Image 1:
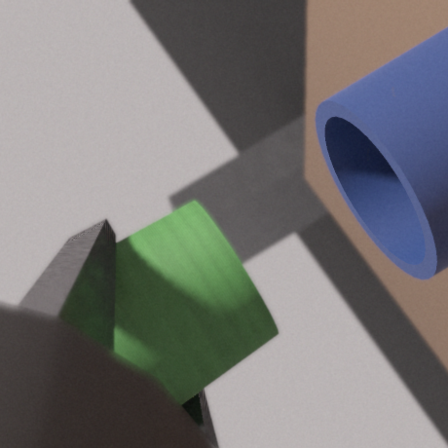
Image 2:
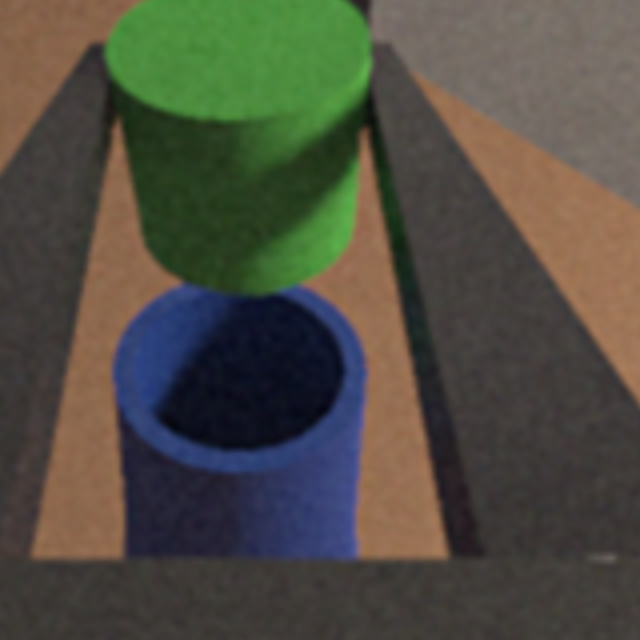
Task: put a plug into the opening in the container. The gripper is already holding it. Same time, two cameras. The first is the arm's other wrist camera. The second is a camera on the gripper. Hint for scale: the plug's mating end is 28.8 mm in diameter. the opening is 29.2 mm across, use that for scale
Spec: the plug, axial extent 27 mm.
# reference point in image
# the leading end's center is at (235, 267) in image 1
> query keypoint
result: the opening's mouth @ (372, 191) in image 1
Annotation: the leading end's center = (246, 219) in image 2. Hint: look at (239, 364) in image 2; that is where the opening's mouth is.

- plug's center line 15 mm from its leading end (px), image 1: (161, 314)
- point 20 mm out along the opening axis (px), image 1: (273, 251)
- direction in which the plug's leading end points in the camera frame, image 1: [0.85, -0.53, -0.02]
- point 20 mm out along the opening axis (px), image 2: (239, 260)
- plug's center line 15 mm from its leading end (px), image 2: (242, 124)
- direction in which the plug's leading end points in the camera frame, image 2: [0.04, 0.84, 0.54]
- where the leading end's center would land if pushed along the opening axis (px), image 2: (246, 363)
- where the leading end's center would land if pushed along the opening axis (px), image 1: (370, 186)
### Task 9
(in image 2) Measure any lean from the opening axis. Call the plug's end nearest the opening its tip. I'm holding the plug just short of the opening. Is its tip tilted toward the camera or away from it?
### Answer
Toward the camera.
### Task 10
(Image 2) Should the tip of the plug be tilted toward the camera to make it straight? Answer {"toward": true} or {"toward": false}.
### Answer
{"toward": false}
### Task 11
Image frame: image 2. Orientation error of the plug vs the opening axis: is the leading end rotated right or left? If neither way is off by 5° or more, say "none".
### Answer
none
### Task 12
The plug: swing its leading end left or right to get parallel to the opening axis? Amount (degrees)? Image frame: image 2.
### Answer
2° left
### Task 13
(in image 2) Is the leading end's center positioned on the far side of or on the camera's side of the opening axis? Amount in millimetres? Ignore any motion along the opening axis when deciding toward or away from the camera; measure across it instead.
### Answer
0 mm
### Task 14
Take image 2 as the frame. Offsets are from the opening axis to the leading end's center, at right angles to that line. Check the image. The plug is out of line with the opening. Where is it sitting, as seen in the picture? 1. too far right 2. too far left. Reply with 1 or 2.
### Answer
1
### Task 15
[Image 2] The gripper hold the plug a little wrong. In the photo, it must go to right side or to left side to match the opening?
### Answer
Left side
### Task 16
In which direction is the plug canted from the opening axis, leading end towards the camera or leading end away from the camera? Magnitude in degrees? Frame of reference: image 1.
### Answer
3° towards
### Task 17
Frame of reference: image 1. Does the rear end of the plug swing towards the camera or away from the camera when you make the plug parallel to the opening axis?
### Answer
towards
